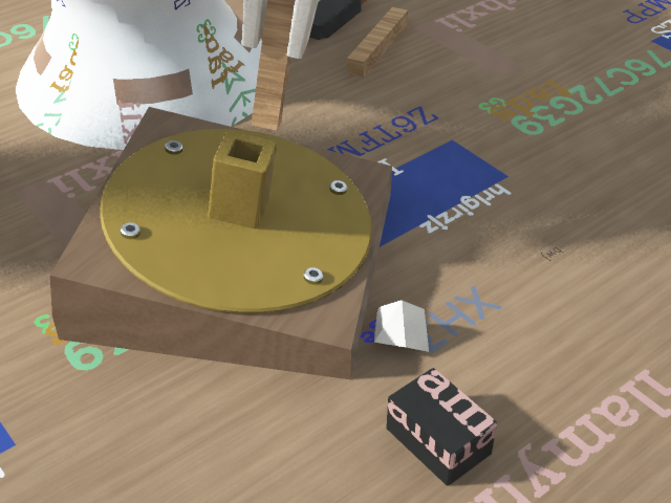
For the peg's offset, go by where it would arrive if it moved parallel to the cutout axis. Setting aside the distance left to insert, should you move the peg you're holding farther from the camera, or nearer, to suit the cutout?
Farther

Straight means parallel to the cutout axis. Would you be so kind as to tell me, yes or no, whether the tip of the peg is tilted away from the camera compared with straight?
No

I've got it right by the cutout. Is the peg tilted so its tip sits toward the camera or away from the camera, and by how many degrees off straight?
Tip toward the camera, 16°

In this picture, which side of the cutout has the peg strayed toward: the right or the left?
It has strayed toward the right.

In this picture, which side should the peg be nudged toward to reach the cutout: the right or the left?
It should be nudged toward the left.

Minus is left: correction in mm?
-5 mm
